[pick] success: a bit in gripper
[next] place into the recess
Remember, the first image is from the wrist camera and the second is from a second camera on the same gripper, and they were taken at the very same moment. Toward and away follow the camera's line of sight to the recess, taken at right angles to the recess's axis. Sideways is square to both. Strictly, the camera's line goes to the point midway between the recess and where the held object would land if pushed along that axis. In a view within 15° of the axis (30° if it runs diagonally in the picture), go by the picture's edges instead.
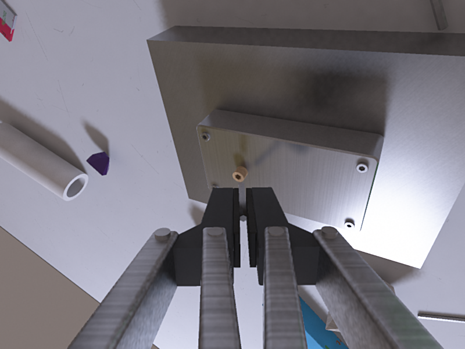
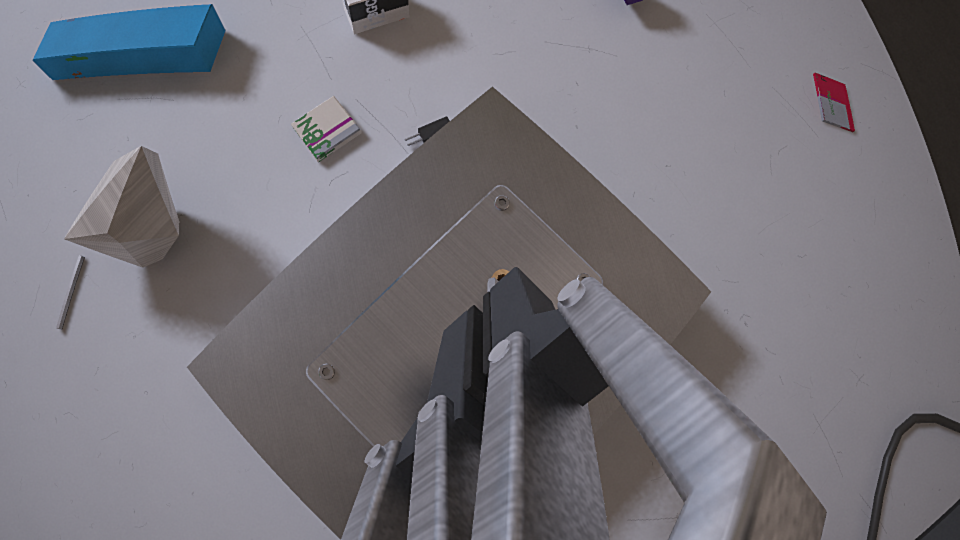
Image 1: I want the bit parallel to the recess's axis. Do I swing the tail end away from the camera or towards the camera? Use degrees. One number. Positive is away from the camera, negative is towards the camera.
32
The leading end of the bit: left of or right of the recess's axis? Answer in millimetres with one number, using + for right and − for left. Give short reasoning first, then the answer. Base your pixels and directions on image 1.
Leading end at (241, 184), recess at (238, 177)
Gap along the axis ≈ 3.4 mm
Pushed straight in, it lands at (244, 180)
Its miss has a component of 7.0 px right
Scale that way ≈ 2.03 px/mm
Offset = 7.0 / 2.03 = 3.4 mm
=> 3.4
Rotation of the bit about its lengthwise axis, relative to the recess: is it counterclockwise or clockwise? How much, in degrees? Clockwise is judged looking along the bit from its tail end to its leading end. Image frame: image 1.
0°
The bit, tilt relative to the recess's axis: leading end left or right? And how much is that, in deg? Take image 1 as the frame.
Left, 13°
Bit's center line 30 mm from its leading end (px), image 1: (242, 213)
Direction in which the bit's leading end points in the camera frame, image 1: [0.01, -0.35, 0.94]
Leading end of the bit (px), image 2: (493, 282)
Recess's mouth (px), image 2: (502, 279)
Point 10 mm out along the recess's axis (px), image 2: (507, 271)
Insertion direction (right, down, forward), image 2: [-0.08, 0.23, 0.97]
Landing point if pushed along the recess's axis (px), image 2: (491, 284)
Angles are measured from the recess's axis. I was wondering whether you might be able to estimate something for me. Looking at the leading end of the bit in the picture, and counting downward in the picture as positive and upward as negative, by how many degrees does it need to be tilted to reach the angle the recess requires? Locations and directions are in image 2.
+34°
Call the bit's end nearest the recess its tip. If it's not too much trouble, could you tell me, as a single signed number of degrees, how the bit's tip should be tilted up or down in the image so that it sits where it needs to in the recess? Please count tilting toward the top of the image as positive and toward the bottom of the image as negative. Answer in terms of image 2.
-34°
